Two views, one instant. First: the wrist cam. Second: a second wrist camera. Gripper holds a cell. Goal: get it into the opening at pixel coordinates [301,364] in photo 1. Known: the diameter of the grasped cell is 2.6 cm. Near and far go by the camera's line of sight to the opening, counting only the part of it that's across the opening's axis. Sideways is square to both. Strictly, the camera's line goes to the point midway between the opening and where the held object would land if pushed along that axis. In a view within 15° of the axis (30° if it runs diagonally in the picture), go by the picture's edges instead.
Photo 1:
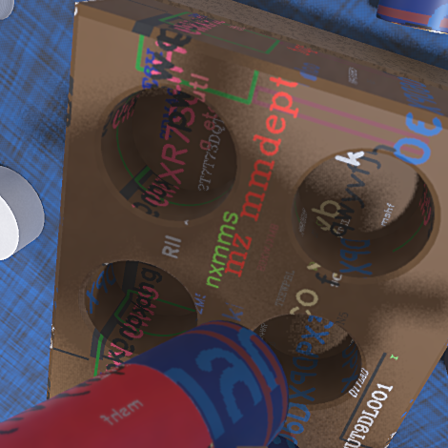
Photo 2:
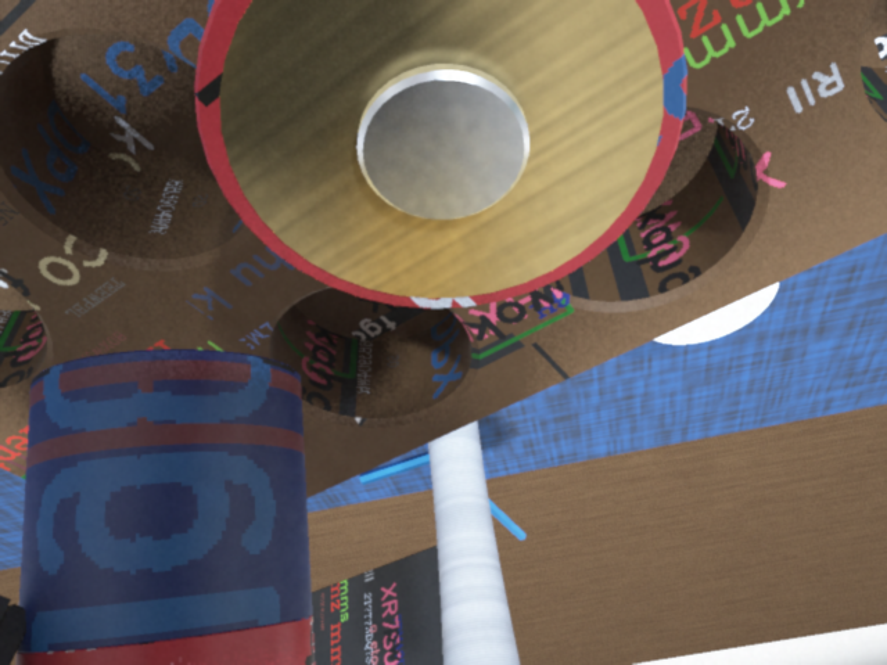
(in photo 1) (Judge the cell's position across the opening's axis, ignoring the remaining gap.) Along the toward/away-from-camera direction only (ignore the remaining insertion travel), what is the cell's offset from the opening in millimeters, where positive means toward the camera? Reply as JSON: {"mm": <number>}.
{"mm": 7.0}
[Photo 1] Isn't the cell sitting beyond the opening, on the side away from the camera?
No
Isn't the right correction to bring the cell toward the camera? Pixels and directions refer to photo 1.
No
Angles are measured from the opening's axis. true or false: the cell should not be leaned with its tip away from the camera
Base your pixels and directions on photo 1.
true
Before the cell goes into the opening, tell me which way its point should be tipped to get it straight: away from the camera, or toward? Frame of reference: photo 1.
Toward
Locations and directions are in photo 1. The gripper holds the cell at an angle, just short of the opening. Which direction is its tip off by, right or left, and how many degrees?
Right, 22 degrees
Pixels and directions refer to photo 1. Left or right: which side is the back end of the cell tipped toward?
Left
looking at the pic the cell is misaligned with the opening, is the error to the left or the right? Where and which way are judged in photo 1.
to the left
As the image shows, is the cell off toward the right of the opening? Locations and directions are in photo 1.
No
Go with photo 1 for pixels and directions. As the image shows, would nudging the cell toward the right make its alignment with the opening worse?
No
